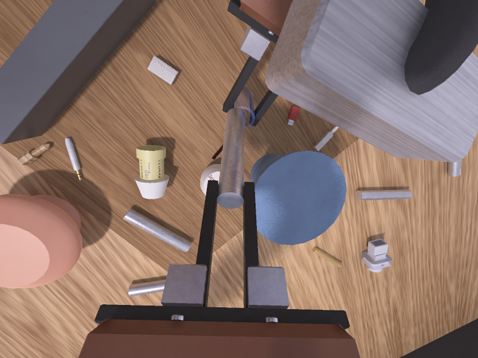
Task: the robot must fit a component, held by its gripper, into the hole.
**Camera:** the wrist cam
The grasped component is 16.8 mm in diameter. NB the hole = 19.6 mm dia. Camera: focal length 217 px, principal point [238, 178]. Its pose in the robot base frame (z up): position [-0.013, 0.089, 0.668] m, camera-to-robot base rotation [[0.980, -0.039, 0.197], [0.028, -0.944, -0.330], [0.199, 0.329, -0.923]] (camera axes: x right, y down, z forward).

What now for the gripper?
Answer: Shift the component 0.6 cm to the right and 0.3 cm away from the viewer. Then push it straight in.
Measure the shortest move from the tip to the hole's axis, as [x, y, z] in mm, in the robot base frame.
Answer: [6.2, -2.8, -0.3]
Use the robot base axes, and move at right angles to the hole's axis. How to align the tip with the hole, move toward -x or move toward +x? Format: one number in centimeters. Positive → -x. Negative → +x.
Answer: -0.6
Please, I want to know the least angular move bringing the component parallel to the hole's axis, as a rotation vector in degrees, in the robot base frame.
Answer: [0, 1, 0]
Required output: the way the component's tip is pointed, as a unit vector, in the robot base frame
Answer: [0.19, 0.46, -0.87]
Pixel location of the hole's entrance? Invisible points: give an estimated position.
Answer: [241, 118]
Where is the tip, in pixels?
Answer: [235, 116]
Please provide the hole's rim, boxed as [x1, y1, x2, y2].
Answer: [231, 108, 252, 127]
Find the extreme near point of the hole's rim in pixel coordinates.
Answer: [242, 108]
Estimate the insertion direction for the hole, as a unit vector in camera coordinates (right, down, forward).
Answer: [0.01, -0.73, 0.68]
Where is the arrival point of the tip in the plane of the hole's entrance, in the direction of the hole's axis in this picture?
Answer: [235, 115]
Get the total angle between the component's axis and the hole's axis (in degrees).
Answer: 0.8 deg
